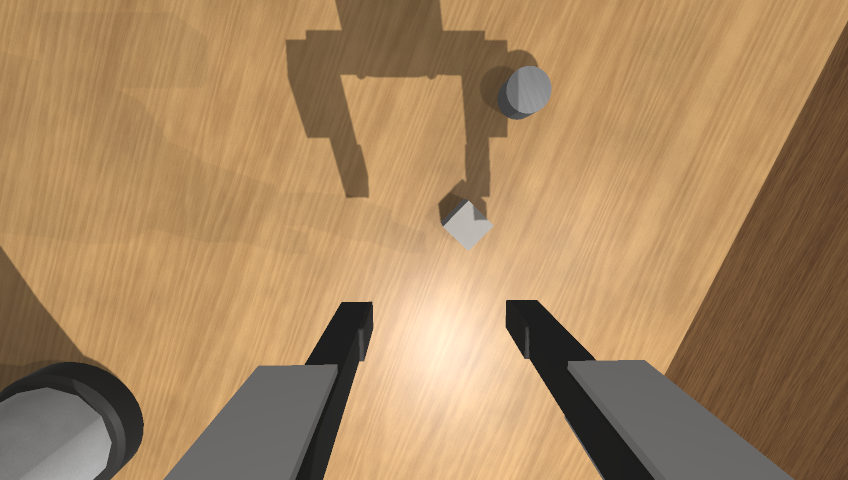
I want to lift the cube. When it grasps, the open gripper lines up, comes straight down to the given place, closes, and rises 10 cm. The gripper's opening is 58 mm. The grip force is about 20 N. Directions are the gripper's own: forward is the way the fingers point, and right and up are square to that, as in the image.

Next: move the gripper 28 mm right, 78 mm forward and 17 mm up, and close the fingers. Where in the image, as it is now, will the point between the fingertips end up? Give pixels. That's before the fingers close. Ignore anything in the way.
[476, 244]

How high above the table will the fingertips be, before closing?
13 mm

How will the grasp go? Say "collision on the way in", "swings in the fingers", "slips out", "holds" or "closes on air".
slips out

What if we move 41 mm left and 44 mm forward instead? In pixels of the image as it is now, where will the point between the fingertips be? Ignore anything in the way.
[360, 286]

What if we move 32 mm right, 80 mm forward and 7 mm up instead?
[481, 258]

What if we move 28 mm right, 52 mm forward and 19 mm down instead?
[480, 311]

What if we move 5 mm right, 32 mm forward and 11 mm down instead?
[446, 312]

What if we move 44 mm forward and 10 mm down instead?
[434, 302]

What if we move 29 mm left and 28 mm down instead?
[375, 373]

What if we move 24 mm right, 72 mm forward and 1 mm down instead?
[470, 274]
